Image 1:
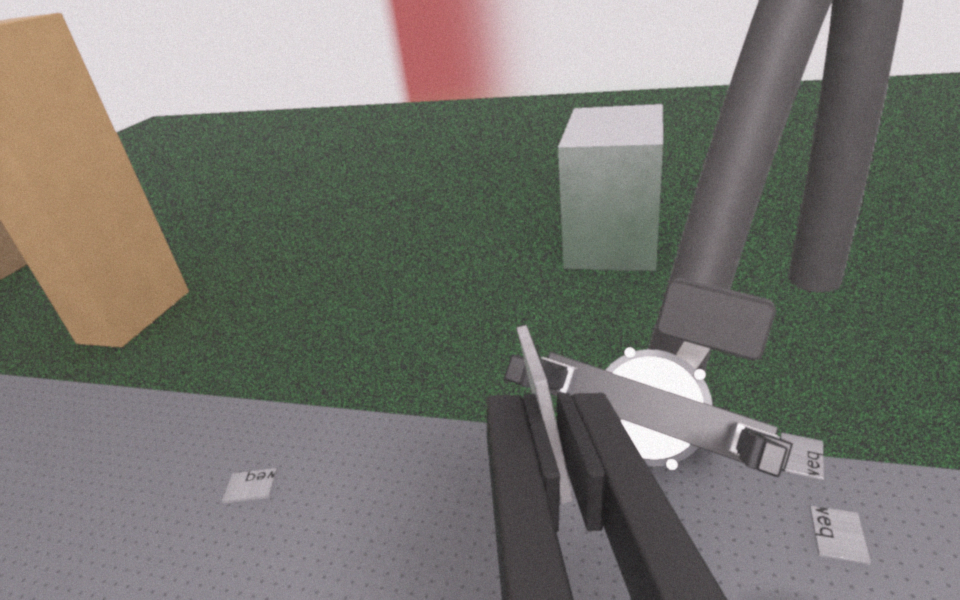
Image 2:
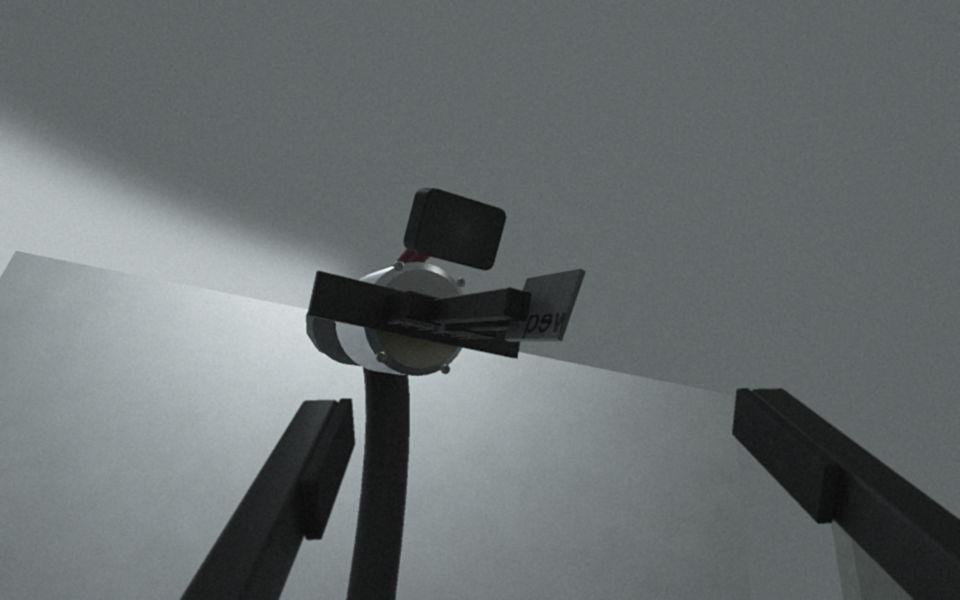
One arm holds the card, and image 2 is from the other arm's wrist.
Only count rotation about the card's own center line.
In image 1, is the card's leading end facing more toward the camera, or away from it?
away

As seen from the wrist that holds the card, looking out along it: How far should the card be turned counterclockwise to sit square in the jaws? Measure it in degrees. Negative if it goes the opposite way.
-13

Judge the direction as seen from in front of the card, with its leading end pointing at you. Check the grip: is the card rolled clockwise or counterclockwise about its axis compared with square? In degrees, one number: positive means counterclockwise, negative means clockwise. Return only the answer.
-13

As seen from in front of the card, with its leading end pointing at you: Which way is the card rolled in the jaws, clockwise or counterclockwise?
clockwise

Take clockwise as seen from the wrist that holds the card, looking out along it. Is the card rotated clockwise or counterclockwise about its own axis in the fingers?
counterclockwise
